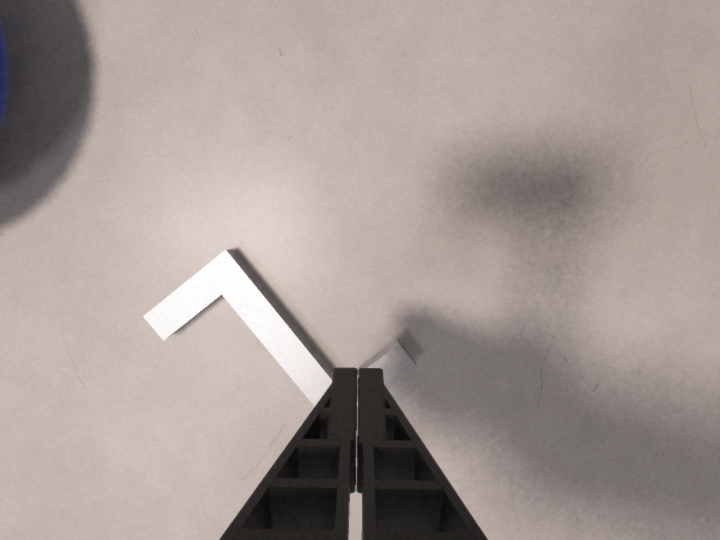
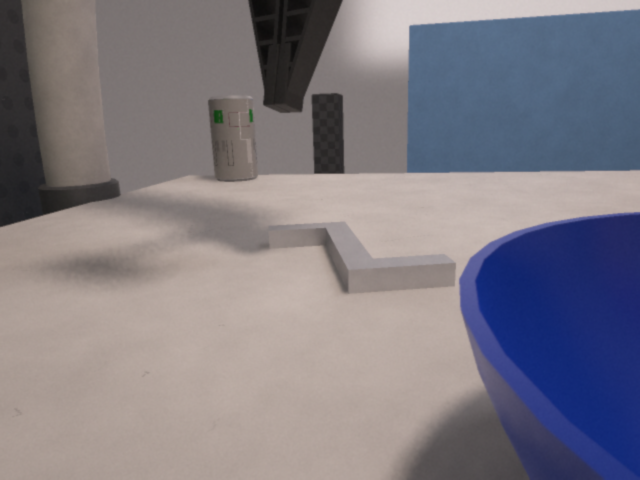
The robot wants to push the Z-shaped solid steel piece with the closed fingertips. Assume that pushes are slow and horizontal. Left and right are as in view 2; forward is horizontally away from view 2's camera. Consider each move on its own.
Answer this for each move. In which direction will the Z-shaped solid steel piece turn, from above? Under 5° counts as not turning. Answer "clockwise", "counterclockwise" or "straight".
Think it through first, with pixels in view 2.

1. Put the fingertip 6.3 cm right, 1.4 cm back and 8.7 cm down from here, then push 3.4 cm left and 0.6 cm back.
Center of mass: (346, 251)
Path: (387, 248) to (334, 252)
The line of the push goes through the center of mass.
That leaves almost no lever to turn it.
Answer: straight

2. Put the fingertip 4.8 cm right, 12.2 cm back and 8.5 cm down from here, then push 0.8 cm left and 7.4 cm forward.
Center of mass: (346, 251)
Path: (388, 317) to (354, 262)
The line of the push goes through the center of mass.
That leaves almost no lever to turn it.
Answer: straight

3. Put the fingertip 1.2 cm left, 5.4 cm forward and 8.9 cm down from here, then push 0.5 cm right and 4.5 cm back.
Center of mass: (346, 251)
Path: (278, 229) to (279, 244)
Looking along the push, its line passes 4.1 cm right of the center of mass.
Pushing on the right turns it counterclockwise.
Answer: counterclockwise

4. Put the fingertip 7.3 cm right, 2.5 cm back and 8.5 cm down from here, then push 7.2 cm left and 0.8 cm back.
Center of mass: (346, 251)
Path: (407, 249) to (286, 257)
Looking along the push, its line passes 1.1 cm left of the center of mass.
Pushing on the left turns it clockwise.
Answer: clockwise

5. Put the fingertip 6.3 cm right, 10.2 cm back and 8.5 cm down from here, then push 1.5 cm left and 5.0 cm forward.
Center of mass: (346, 251)
Path: (416, 296) to (370, 263)
Looking along the push, its line passes 0.1 cm right of the center of mass.
That leaves almost no lever to turn it.
Answer: straight
